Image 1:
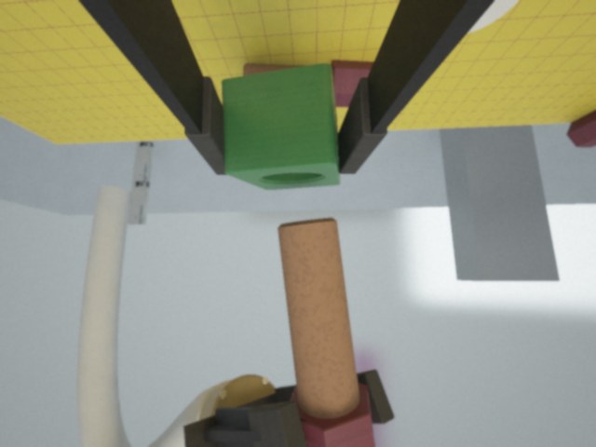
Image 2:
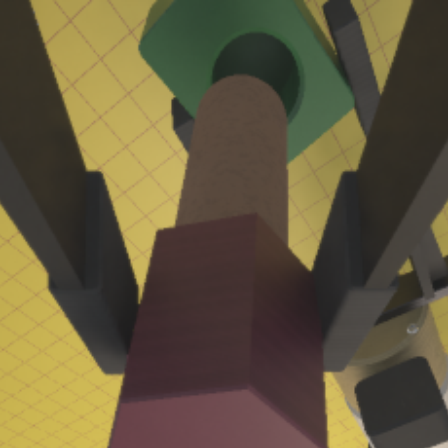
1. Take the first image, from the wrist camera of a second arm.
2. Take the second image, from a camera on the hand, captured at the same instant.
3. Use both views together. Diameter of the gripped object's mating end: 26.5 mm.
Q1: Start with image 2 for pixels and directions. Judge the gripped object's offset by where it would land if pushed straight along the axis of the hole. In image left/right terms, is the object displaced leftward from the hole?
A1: Yes
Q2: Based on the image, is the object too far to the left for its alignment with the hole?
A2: Yes
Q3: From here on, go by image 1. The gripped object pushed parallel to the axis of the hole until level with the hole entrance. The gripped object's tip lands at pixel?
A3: x=304, y=178
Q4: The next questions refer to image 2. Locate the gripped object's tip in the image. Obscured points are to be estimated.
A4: x=241, y=124
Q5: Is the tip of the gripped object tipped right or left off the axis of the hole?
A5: right
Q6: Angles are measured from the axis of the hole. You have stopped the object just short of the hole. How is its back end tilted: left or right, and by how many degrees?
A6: Left, 3°
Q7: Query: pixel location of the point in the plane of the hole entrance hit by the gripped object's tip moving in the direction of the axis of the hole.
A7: x=240, y=99
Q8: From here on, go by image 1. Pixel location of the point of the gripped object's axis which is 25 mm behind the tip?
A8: x=313, y=277
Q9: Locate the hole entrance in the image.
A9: x=292, y=179
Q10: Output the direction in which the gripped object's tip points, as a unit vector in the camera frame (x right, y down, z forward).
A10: [-0.12, -0.99, 0.04]
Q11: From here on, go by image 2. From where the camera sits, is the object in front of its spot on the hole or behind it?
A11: behind
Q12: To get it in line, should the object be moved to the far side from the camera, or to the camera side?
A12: To the camera side, 3.0 mm.
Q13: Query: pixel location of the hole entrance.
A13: x=255, y=87
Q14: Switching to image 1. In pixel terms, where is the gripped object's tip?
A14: x=306, y=220
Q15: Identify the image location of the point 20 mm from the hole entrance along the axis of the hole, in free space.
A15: x=294, y=223
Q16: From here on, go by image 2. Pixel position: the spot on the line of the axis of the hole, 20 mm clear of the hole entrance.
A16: x=257, y=112
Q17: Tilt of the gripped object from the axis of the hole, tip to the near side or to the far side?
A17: near side
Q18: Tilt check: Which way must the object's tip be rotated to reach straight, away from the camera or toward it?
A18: The tip must be rotated 3° away from the camera.
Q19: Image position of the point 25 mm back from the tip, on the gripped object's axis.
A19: x=237, y=167
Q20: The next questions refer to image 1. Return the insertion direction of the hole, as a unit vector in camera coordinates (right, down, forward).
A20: [-0.04, -1.00, 0.02]
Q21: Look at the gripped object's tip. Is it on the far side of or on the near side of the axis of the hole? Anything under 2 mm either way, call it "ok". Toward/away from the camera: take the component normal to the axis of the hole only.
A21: ok
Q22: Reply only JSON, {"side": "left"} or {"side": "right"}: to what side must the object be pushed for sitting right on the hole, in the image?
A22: {"side": "left"}
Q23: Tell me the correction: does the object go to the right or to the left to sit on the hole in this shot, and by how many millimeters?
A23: To the left, 5.6 millimeters
